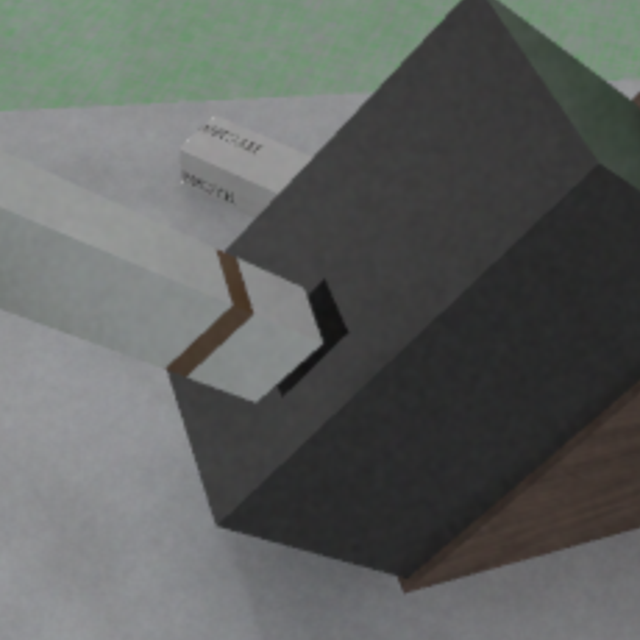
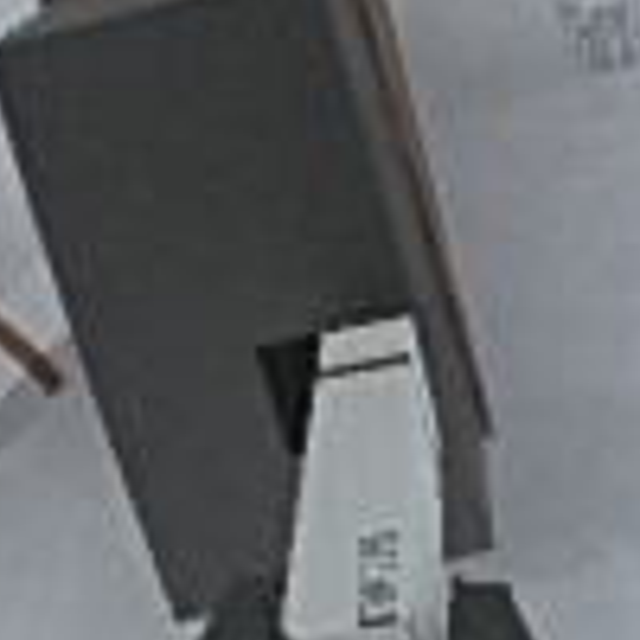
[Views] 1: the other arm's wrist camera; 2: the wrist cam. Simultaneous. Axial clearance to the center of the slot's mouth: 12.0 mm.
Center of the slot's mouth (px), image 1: (303, 338)
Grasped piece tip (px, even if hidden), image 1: (284, 347)
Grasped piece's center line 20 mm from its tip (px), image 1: (186, 307)
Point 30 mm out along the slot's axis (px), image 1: (164, 279)
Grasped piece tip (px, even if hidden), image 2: (380, 377)
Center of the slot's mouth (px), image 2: (316, 391)
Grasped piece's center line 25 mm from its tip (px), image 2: (377, 447)
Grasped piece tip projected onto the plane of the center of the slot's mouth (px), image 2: (381, 348)
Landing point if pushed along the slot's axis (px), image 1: (337, 368)
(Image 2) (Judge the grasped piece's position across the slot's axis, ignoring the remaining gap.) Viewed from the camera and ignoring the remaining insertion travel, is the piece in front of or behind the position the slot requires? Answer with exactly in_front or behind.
in_front
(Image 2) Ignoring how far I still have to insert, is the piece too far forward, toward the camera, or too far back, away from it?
It's too far forward.
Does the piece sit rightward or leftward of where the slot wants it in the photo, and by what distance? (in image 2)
Rightward, 8.3 mm
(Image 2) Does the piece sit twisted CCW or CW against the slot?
It sits twisted 3.6° CW.
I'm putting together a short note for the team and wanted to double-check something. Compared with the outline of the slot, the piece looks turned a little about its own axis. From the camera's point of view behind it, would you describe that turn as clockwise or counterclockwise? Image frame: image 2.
Clockwise
